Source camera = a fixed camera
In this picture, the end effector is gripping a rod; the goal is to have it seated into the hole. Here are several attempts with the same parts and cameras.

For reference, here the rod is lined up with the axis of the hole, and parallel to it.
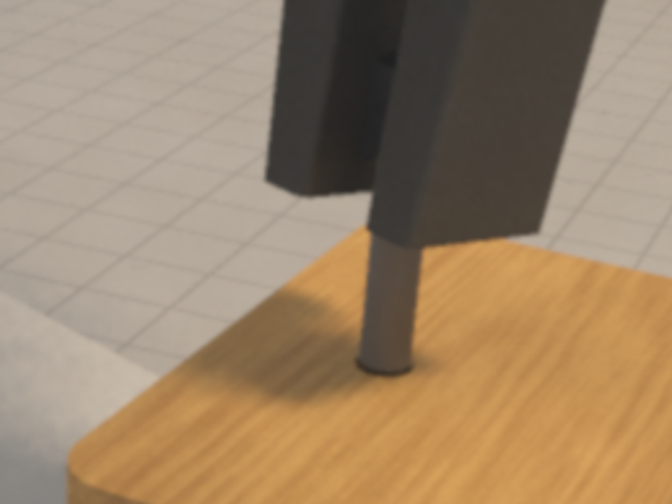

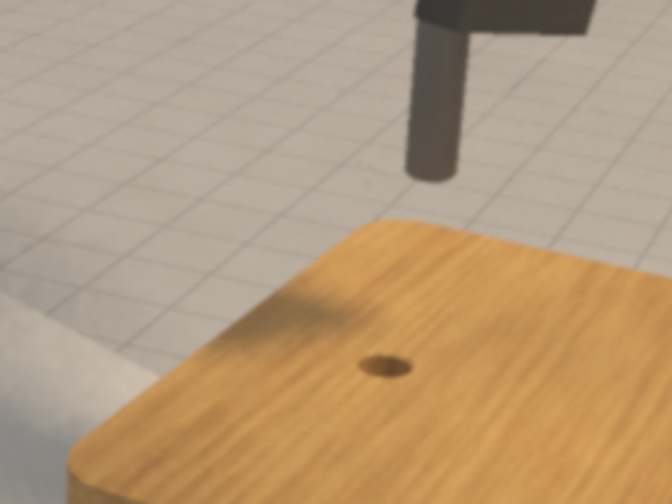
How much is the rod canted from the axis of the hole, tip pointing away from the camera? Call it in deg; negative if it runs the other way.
1
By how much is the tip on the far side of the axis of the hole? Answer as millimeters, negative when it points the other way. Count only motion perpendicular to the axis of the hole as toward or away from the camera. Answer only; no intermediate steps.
8.6
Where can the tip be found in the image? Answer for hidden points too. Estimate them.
[430, 174]
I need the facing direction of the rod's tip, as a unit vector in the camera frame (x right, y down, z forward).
[-0.03, 0.87, 0.50]

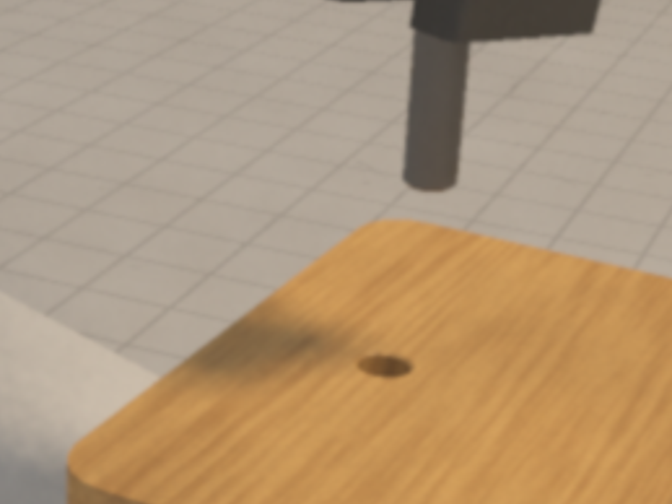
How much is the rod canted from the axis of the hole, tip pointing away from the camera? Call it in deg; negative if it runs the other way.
1
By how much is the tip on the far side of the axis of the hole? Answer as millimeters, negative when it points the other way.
0.7
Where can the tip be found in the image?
[429, 183]
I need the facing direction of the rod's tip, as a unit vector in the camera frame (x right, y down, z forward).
[-0.02, 0.87, 0.50]
